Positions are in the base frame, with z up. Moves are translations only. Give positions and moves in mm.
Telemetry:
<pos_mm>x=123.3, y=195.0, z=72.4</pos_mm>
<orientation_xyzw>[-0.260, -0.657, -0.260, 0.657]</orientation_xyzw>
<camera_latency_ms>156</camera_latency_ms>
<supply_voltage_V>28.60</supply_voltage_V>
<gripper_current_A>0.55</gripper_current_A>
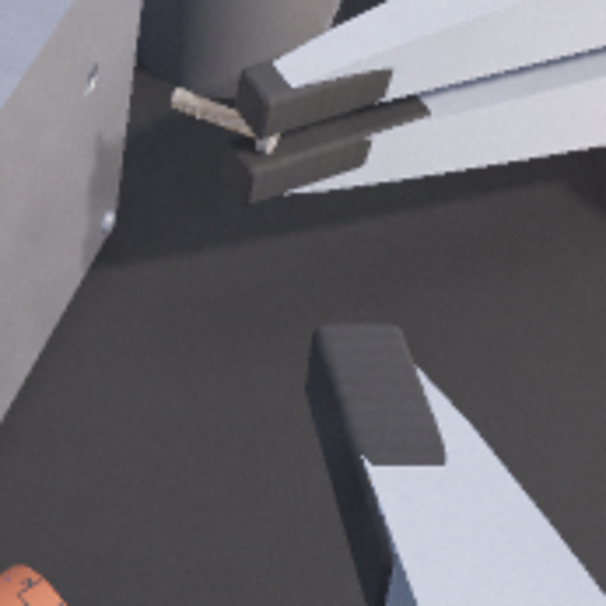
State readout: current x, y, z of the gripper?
x=123.3, y=195.0, z=72.4
